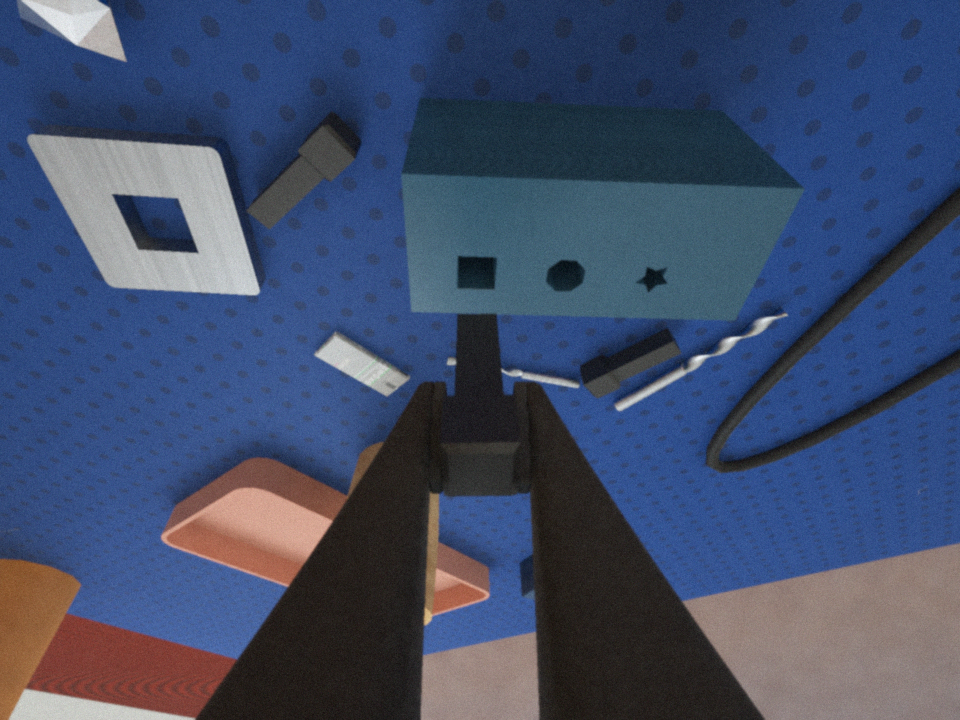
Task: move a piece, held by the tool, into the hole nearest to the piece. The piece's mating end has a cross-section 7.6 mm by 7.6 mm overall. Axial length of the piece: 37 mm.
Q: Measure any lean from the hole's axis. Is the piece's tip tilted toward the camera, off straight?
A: No.
